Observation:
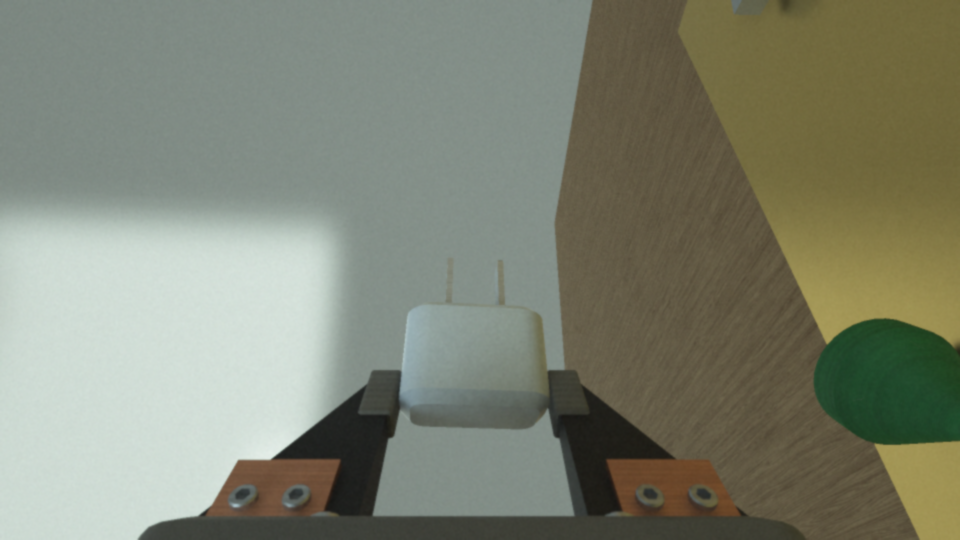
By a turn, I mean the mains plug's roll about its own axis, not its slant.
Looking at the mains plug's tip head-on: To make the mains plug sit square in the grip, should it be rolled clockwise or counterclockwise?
clockwise

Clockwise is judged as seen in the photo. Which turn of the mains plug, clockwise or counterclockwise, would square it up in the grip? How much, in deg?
counterclockwise, 4.8°
